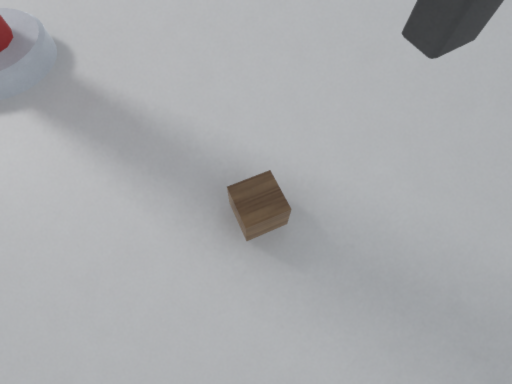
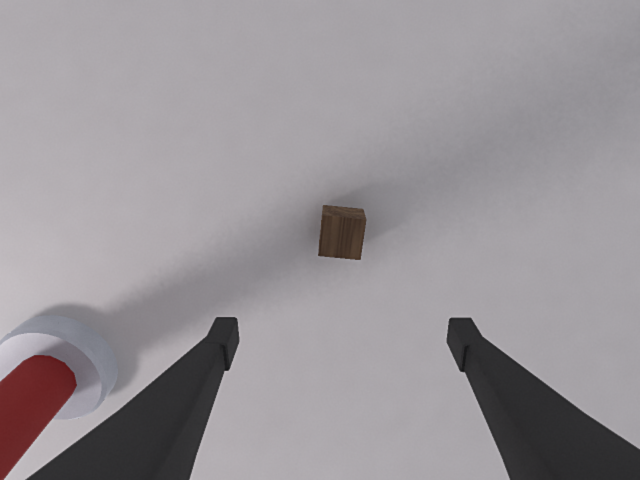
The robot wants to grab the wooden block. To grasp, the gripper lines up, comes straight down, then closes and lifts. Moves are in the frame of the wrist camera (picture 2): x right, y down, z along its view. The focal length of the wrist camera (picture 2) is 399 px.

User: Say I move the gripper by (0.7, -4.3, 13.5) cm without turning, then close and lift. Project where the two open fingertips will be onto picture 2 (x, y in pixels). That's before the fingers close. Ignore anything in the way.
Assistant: (288, 224) and (394, 223)

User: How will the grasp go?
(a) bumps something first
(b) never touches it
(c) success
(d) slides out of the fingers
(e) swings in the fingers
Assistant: c

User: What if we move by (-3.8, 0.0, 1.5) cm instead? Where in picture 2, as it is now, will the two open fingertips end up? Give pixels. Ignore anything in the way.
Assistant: (149, 321) and (336, 321)

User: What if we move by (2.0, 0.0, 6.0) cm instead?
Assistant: (302, 303) and (449, 303)
